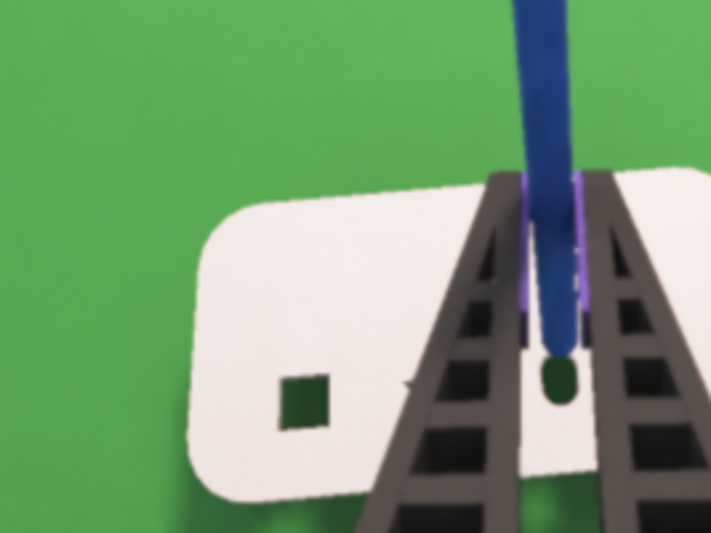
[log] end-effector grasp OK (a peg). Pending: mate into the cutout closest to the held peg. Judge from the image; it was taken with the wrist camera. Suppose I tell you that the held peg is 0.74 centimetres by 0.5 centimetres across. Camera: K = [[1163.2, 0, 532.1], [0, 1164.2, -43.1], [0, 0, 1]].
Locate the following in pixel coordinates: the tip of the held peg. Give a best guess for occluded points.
(559, 331)

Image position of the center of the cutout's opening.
(559, 378)

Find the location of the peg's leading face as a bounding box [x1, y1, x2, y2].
[540, 306, 579, 358]

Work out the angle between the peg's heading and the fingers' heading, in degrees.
74 degrees

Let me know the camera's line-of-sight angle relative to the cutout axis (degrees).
12 degrees

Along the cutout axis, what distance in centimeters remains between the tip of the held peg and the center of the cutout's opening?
Unclear when looking along the axis: roughly 1.30 to 3.20 cm. A side view would help.

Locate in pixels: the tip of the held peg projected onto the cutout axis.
(560, 339)

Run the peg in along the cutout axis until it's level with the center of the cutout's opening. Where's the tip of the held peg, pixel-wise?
(559, 371)

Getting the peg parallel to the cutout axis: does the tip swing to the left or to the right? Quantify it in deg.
Left, 2 degrees

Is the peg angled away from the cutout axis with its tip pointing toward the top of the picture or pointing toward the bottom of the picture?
Down

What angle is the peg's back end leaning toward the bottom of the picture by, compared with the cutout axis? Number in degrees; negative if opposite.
-13

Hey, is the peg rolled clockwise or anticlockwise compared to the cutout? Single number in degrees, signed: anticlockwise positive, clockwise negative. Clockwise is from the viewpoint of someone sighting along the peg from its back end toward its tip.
-4

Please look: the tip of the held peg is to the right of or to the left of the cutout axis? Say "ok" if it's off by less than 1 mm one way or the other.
ok

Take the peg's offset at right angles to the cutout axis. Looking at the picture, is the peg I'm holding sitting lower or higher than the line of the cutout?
higher

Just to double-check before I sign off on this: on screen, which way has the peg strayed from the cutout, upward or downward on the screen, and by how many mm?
Upward, 1.0 mm

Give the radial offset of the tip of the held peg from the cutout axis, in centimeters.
0.10 cm
